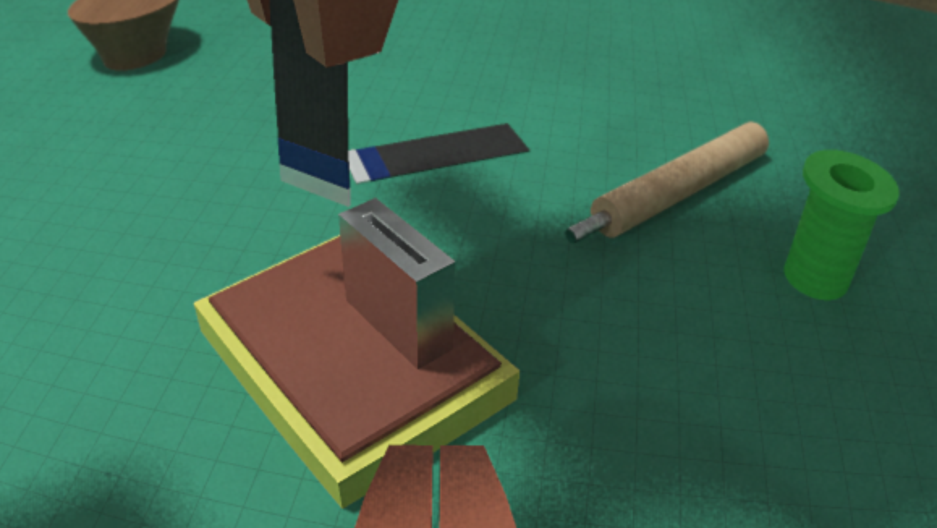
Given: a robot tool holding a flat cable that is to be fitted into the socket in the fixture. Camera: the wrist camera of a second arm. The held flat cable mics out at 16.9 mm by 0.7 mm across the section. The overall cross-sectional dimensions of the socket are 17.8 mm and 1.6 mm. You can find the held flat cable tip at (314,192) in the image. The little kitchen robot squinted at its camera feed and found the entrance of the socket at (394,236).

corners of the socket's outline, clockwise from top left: (363,215), (370,212), (427,259), (420,262)
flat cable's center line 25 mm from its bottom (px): (309,79)
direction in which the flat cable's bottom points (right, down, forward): [-0.05, 0.78, 0.62]
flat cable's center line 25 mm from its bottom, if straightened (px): (304,79)
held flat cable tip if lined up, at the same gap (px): (394,230)
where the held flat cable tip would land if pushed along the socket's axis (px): (315,198)
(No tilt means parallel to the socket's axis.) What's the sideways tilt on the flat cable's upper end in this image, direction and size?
Right, 2°
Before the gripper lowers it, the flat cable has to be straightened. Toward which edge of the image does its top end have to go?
Left
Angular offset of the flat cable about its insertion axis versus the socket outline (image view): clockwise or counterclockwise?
counterclockwise
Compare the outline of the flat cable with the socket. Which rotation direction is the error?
Counterclockwise
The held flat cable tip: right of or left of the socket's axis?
left
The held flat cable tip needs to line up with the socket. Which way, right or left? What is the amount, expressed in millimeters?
right, 15 mm
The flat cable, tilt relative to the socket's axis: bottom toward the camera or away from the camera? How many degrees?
0°
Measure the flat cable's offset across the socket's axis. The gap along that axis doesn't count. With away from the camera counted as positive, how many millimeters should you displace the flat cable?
-14 mm
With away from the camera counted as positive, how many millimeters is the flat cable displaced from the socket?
14 mm
